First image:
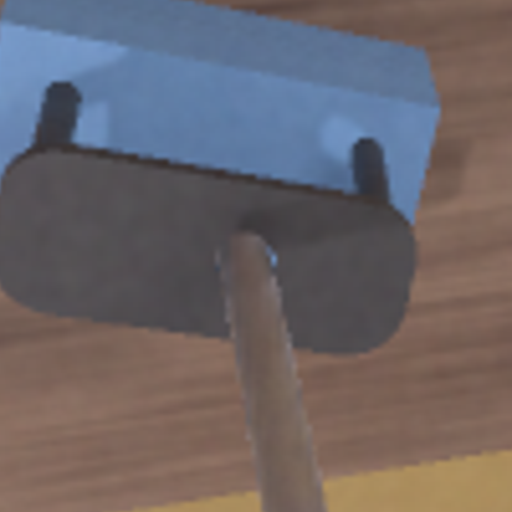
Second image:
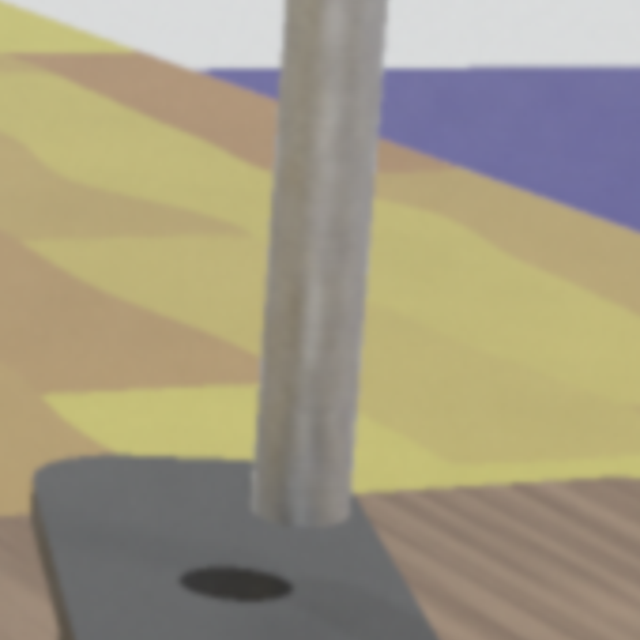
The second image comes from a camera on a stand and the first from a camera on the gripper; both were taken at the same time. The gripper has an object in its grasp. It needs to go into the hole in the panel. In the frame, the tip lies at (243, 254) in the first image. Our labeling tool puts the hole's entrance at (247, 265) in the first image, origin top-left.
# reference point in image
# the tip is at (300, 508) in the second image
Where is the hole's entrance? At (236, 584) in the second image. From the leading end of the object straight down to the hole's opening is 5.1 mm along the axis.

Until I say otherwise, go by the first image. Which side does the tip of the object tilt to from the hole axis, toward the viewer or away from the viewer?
toward
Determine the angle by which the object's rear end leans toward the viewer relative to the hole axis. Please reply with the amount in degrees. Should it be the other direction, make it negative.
-3
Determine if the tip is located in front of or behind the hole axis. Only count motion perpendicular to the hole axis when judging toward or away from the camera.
in front
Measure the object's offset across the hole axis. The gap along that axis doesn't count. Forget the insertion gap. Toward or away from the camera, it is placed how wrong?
Too much toward the camera
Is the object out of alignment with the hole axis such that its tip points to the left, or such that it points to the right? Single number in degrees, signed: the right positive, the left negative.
-5
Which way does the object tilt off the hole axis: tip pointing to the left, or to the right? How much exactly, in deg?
left, 5 deg
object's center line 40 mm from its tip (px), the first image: (279, 432)
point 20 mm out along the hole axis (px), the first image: (248, 340)
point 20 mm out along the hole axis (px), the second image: (259, 295)
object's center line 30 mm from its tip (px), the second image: (331, 80)
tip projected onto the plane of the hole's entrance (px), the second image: (294, 581)
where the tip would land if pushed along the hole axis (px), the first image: (243, 237)
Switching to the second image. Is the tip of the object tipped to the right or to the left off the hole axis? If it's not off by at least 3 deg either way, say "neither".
neither
